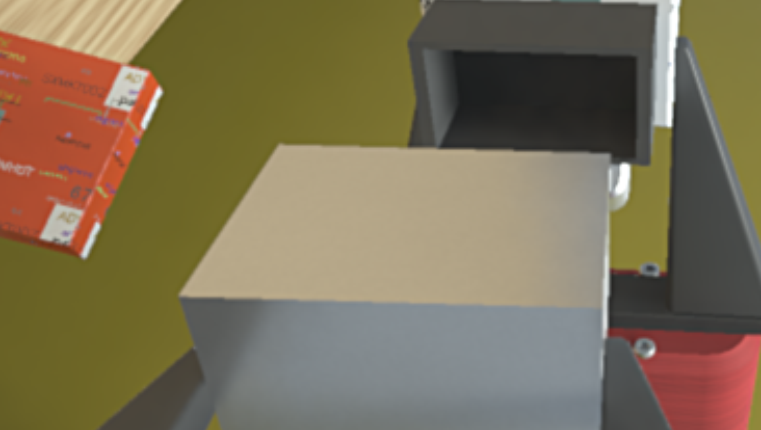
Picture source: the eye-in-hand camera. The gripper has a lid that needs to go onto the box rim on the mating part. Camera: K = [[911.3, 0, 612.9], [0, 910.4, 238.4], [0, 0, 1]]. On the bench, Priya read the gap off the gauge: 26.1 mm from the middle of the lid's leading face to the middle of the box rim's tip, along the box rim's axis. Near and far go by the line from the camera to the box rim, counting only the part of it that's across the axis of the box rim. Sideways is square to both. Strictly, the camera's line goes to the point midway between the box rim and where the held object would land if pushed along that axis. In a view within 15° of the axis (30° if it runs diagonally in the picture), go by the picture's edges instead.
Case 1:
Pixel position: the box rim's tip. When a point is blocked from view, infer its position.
[532, 105]
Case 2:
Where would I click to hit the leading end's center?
[453, 231]
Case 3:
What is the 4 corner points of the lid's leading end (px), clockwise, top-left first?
[279, 143], [610, 152], [607, 310], [313, 301]
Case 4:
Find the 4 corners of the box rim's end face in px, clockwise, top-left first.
[407, 41], [652, 48], [650, 166], [424, 157]
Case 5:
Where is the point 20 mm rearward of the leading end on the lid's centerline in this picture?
[425, 324]
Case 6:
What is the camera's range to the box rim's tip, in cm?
14.5 cm
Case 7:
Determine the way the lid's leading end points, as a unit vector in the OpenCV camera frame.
[0.02, -0.57, 0.82]
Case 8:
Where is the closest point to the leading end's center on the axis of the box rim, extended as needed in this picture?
[503, 197]
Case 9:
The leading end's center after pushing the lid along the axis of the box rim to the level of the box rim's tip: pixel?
[489, 137]
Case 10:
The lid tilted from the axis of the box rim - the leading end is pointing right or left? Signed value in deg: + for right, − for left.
-3
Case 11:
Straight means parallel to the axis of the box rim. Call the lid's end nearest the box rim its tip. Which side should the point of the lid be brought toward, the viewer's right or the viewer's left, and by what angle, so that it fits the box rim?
The viewer's right, 3°
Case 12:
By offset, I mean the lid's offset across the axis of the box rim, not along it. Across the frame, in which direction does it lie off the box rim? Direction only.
left
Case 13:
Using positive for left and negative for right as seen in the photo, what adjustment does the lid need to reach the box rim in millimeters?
-4.8 mm
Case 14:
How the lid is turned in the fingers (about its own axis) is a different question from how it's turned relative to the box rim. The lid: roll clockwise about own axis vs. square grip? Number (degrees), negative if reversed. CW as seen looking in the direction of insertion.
0
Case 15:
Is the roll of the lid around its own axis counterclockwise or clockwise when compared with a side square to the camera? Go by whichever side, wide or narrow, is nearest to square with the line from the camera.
counterclockwise
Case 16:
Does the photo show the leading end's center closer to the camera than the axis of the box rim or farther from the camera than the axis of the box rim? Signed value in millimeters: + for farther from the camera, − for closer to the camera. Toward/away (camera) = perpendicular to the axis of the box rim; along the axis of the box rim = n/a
8.3
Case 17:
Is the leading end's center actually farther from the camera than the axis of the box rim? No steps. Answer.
yes
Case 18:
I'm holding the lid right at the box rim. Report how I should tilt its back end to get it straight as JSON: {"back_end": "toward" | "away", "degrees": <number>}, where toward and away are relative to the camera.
{"back_end": "away", "degrees": 3}
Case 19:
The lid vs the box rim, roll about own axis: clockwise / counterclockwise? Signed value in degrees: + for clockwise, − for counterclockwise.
1
